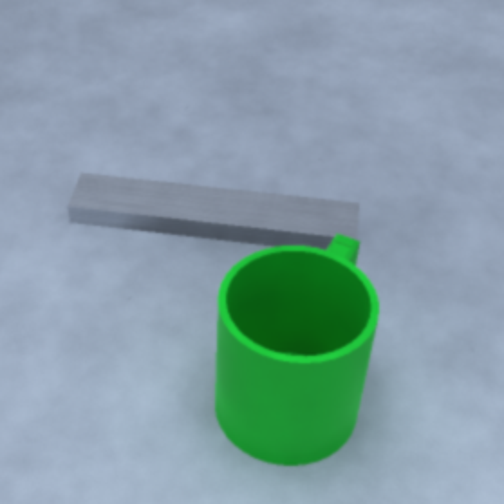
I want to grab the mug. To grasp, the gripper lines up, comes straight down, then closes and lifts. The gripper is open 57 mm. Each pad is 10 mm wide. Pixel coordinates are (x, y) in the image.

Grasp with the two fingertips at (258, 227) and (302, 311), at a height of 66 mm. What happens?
It's held firmly, and lifts cleanly.
